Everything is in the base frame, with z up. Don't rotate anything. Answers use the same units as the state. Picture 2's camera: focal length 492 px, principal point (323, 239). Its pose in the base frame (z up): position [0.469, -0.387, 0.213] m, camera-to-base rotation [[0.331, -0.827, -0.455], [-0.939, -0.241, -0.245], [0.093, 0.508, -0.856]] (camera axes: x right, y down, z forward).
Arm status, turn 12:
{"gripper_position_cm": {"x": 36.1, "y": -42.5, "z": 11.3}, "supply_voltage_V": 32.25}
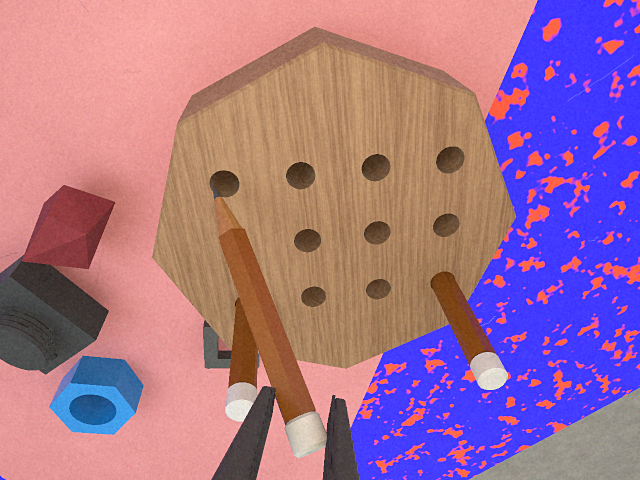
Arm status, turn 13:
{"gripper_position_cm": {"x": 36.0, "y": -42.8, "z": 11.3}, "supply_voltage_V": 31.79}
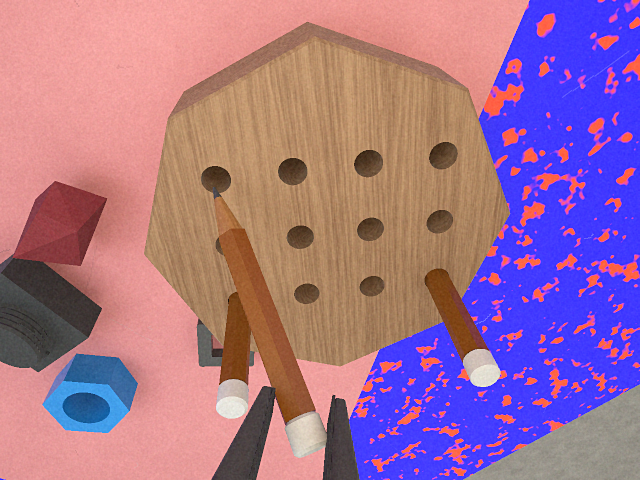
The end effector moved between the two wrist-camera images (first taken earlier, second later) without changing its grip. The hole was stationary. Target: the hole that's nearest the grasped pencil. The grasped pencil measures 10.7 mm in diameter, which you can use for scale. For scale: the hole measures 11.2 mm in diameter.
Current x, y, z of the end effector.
{"x": 36.0, "y": -42.8, "z": 11.3}

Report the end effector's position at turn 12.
{"x": 36.1, "y": -42.5, "z": 11.3}

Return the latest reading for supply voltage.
31.79 V

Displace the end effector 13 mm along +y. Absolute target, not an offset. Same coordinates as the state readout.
{"x": 36.0, "y": -41.5, "z": 11.3}
